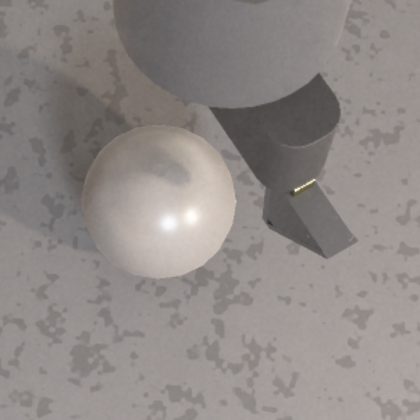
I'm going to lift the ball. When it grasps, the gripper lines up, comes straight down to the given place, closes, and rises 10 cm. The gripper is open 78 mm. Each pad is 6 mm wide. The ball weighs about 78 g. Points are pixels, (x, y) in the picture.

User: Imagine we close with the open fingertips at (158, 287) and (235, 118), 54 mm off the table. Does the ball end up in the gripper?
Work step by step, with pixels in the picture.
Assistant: Way in: clear.
The fingers overlap it by 5 mm from their tips.
They meet a corner or a slope.
That's too steep for friction to hold.
Answer: No
